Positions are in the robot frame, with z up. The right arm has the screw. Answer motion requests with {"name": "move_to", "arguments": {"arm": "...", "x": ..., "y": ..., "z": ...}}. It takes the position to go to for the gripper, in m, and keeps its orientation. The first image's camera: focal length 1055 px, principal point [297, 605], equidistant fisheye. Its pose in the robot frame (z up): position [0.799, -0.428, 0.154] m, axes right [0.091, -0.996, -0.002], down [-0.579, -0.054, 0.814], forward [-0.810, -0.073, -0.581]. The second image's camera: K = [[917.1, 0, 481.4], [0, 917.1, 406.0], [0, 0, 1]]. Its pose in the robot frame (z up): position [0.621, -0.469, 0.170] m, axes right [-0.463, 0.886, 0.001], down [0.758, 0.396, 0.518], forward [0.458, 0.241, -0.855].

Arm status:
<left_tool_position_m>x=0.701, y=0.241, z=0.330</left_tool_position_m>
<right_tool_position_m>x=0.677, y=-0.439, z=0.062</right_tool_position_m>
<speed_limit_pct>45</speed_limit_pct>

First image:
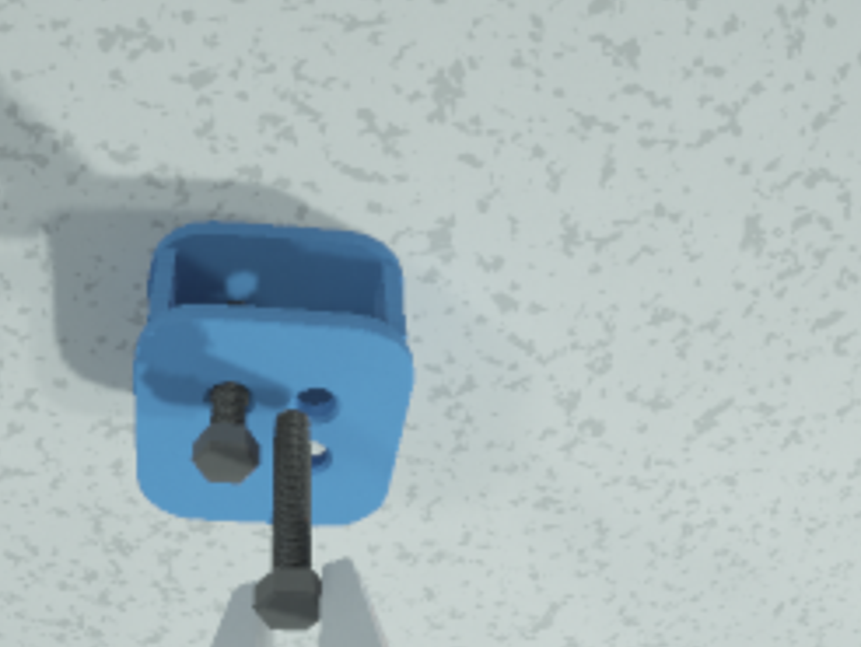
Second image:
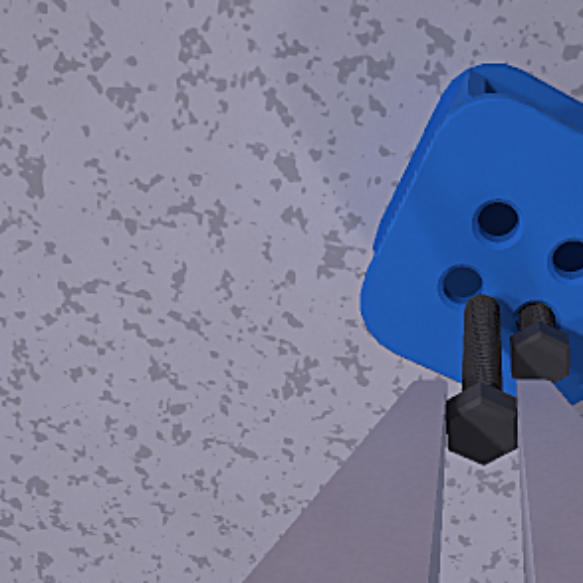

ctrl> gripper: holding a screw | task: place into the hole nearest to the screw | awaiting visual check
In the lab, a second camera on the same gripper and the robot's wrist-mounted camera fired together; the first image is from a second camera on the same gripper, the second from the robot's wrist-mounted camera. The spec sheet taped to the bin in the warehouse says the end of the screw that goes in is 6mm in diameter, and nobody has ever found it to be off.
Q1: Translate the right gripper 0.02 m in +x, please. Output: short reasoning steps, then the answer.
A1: Now at x=0.677, y=-0.439, z=0.062
Move by x=0.020, y=0.000, z=0.000
x: 0.677 + 0.020 = 0.697
y: -0.439 + 0.000 = -0.439
z: 0.062 + 0.000 = 0.062
So: {"name": "move_to", "arguments": {"arm": "right", "x": 0.697, "y": -0.439, "z": 0.062}}

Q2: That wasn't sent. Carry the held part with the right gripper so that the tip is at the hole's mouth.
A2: {"name": "move_to", "arguments": {"arm": "right", "x": 0.677, "y": -0.443, "z": 0.058}}
